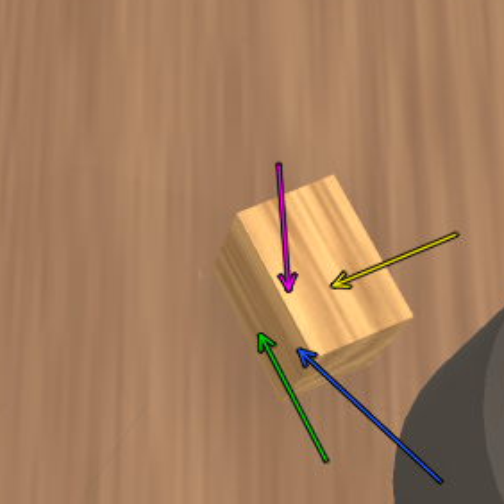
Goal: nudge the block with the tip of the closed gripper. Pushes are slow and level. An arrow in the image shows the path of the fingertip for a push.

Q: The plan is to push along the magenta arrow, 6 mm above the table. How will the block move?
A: It slides along with almost no turn.
